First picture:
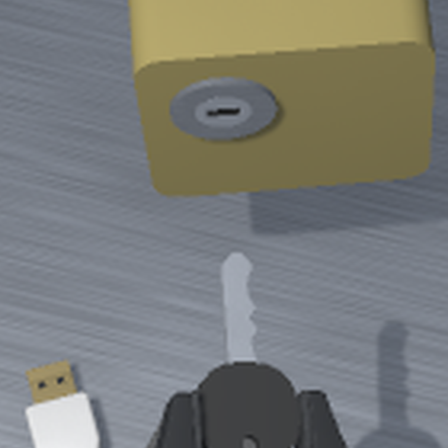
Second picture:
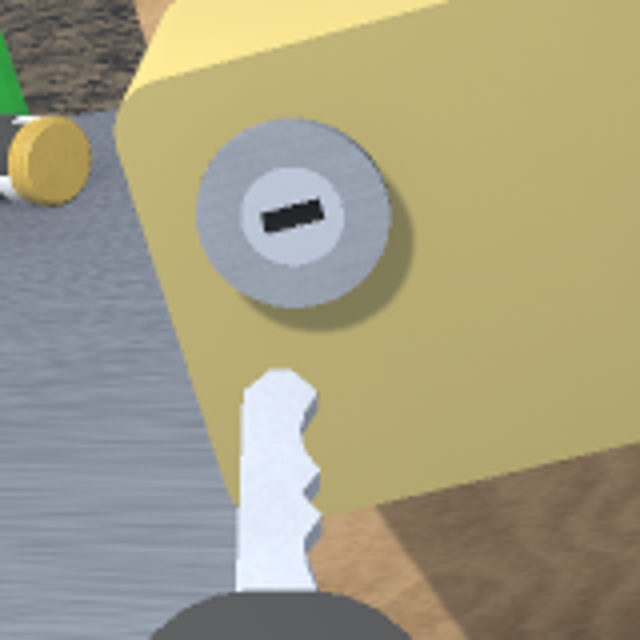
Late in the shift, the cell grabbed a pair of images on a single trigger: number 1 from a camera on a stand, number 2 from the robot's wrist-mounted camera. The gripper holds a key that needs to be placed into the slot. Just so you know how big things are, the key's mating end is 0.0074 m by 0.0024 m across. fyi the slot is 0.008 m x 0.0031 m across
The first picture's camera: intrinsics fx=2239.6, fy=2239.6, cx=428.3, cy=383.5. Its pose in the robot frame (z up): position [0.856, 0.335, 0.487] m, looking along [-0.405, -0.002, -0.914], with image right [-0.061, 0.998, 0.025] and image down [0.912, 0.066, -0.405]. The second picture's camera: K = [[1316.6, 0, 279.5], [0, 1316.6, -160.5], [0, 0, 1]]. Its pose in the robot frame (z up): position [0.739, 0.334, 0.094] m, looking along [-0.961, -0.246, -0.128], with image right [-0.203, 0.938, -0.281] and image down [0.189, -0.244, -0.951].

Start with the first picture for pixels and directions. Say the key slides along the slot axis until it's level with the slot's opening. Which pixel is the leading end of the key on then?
[223, 112]
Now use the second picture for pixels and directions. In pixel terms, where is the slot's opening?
[292, 216]
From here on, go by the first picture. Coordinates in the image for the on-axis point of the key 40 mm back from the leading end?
[247, 423]
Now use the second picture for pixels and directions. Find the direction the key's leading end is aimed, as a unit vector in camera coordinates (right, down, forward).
[0.00, -0.32, 0.95]
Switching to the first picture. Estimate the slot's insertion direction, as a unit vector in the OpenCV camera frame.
[-0.11, -0.91, 0.40]
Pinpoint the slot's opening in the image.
[223, 112]
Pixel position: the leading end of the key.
[235, 254]
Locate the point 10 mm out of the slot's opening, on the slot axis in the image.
[226, 148]
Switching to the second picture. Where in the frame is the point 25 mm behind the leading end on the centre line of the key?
[280, 594]
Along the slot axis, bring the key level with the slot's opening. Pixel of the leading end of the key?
[293, 218]
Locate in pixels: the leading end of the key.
[280, 379]
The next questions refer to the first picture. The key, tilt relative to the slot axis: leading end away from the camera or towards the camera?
Towards
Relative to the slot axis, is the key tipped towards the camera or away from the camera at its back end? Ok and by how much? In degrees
Away, 10.7 deg
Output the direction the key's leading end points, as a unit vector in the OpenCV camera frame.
[-0.09, -0.97, 0.22]
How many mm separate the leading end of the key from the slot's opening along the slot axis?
38.0 mm
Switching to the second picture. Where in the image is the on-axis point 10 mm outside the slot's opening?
[289, 251]
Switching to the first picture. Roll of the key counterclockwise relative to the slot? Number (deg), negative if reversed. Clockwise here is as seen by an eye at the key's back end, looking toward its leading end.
-16.6
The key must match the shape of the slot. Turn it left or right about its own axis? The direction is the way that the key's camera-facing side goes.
Left
